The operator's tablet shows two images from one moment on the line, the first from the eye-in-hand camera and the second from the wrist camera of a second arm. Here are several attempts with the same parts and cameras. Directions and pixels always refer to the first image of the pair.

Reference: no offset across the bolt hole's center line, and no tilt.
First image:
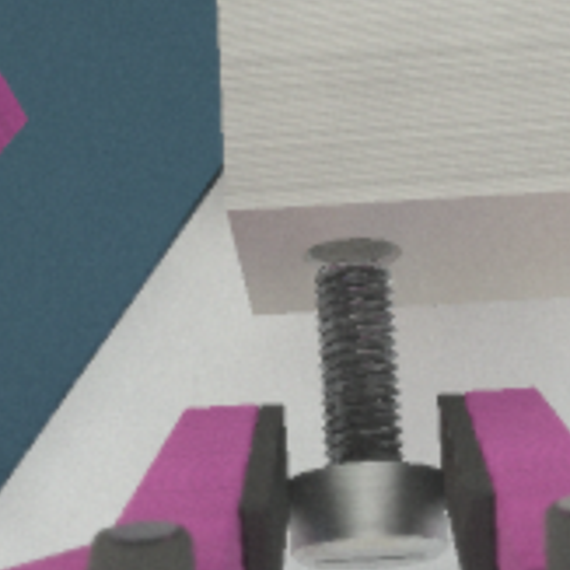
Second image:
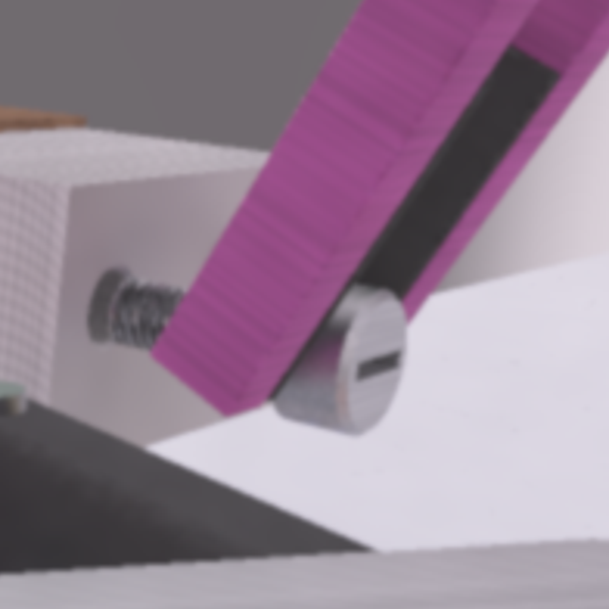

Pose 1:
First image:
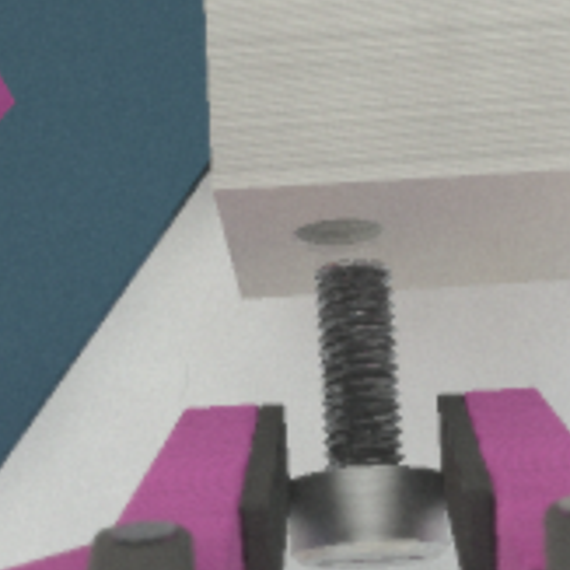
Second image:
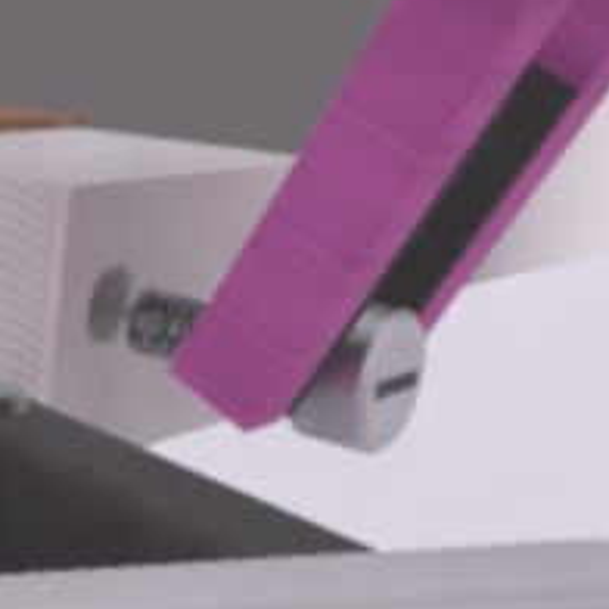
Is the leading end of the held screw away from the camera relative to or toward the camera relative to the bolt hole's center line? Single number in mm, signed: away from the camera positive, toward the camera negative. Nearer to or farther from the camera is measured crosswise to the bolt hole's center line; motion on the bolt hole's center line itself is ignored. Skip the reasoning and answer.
+1
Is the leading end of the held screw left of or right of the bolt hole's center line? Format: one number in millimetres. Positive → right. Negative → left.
+1
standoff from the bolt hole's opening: 3 mm

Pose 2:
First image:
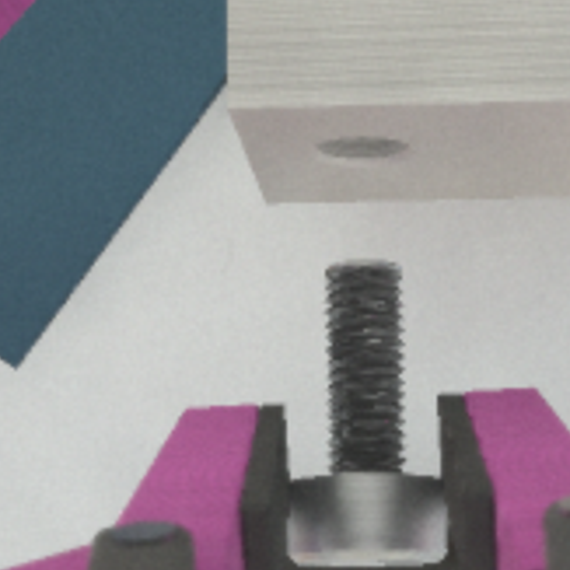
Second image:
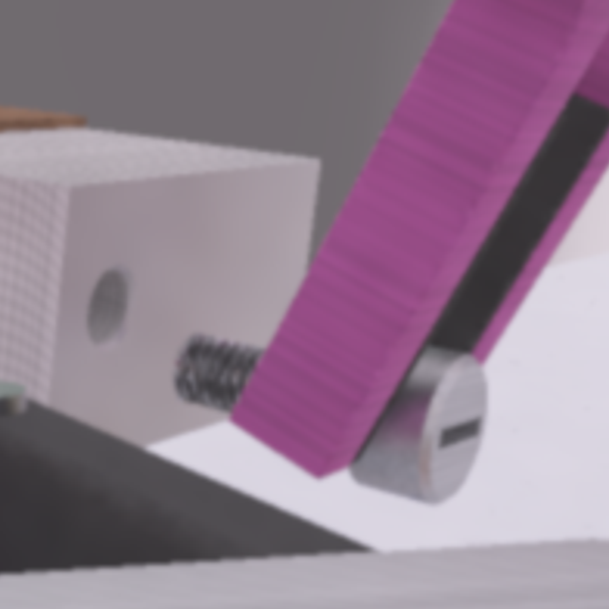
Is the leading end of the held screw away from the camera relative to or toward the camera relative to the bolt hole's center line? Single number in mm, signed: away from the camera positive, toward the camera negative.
+5
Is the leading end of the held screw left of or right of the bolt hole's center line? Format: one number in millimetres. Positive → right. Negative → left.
0
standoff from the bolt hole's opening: 10 mm

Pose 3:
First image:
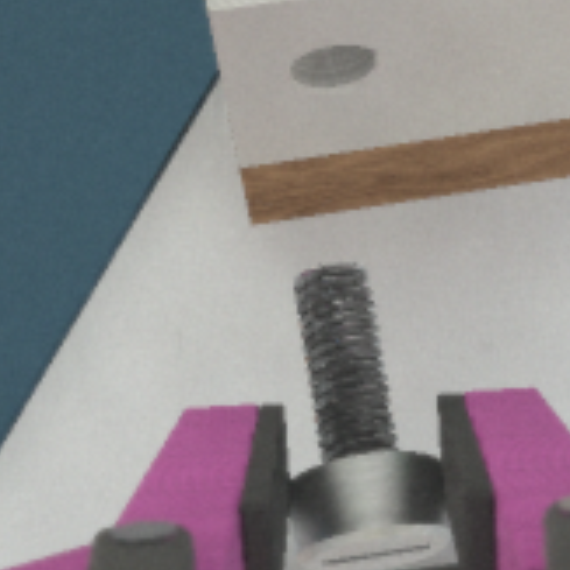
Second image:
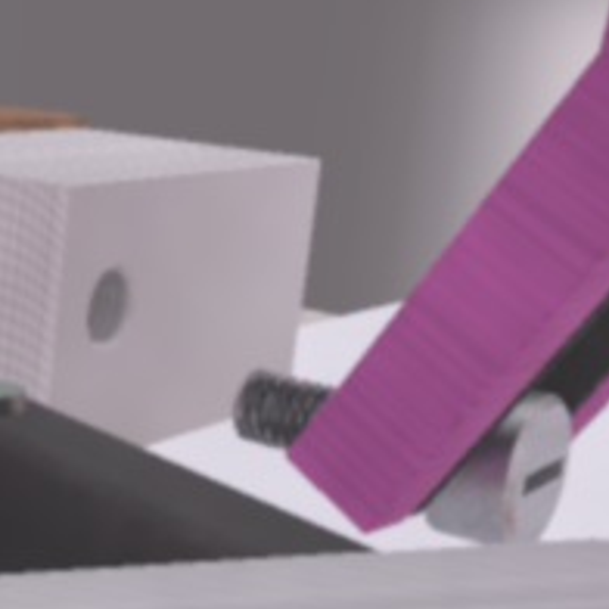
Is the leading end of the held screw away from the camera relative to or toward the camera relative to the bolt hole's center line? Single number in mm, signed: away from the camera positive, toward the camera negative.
+6
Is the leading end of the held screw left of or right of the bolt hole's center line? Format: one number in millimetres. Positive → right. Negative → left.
-4
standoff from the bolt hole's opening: 19 mm
